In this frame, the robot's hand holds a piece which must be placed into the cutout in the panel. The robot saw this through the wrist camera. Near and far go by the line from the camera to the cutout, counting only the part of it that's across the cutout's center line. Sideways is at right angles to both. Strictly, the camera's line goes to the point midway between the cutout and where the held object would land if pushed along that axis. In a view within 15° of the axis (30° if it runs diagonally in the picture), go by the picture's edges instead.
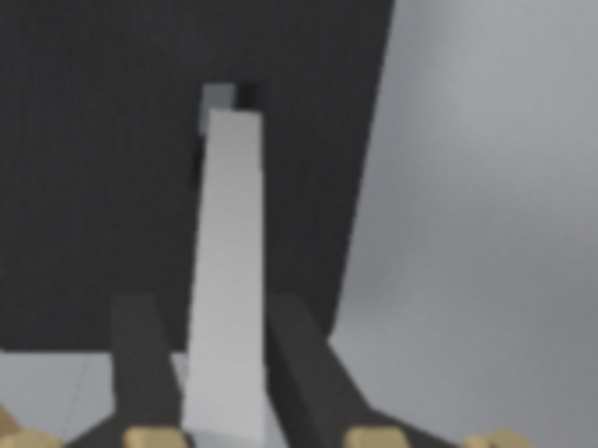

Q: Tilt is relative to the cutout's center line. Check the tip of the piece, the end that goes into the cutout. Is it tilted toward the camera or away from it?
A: Away from it
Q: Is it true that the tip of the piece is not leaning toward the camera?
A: Yes
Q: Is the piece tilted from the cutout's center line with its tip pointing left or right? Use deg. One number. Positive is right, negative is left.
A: 11.7
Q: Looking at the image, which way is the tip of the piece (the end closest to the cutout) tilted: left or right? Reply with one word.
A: right
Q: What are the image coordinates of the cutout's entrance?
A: x=228, y=137
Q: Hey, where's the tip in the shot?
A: x=230, y=158
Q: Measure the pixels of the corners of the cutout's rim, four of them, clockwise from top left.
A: x=204, y=86, x=263, y=86, x=250, y=186, x=194, y=186
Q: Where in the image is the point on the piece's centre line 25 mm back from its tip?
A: x=227, y=225
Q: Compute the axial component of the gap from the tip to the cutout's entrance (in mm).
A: 8 mm
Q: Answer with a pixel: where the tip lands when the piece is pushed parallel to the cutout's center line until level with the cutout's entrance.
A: x=222, y=139
